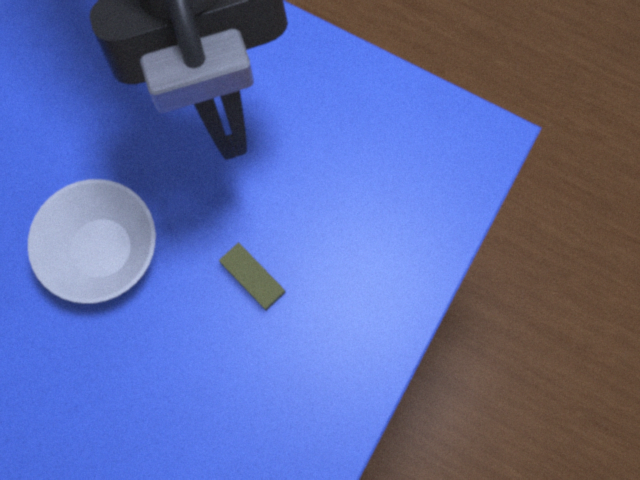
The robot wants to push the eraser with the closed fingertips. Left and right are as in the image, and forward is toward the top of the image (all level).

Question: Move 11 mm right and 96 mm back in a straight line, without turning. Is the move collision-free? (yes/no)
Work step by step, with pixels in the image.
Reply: Path of the gripper's tip: (235, 155) to (246, 274)
Height above the table: 101 mm to 101 mm
Nothing is in the way.
Answer: yes
